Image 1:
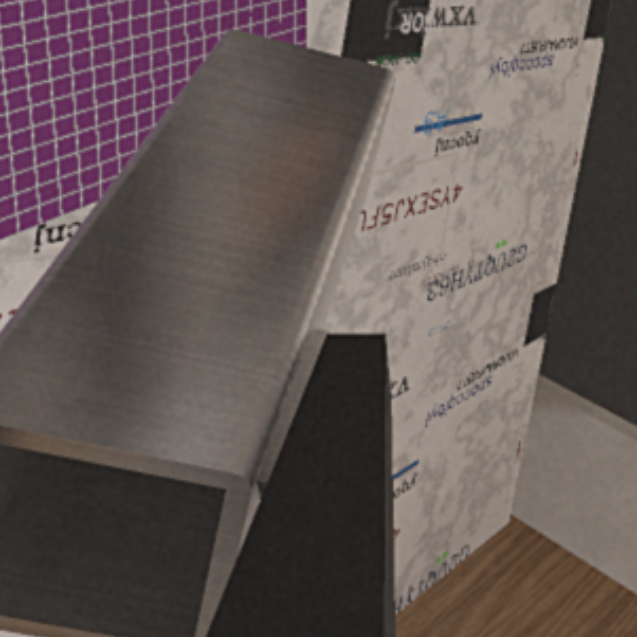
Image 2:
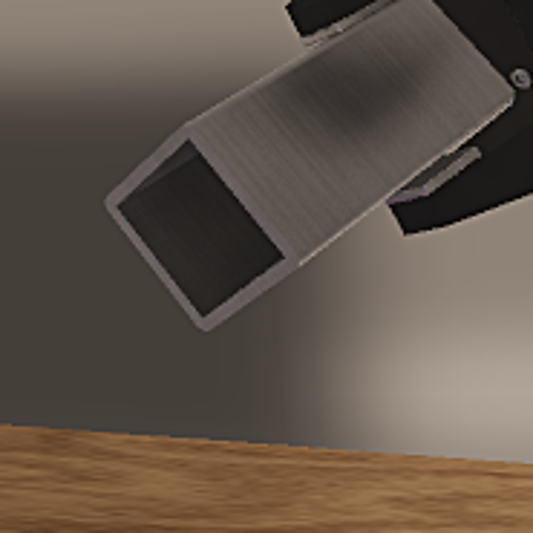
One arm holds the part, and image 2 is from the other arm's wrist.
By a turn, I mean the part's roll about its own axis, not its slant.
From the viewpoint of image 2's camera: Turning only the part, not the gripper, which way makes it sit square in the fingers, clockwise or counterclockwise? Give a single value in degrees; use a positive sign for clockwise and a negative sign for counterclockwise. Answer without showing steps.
+16
